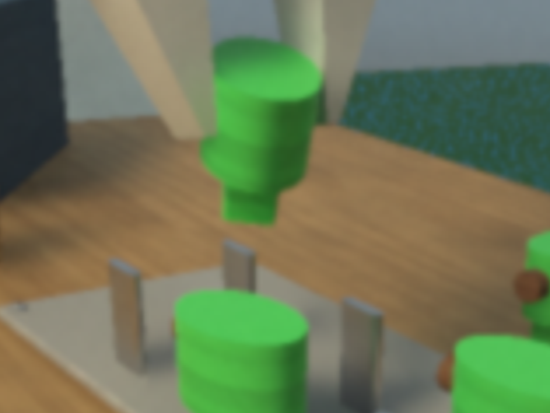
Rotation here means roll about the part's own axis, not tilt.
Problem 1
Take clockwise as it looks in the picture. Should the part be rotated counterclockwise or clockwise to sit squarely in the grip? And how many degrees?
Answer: Counterclockwise, 30°

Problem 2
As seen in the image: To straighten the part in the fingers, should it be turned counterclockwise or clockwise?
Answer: Counterclockwise

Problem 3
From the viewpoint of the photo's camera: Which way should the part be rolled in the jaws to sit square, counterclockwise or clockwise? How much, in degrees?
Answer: Counterclockwise, 30°
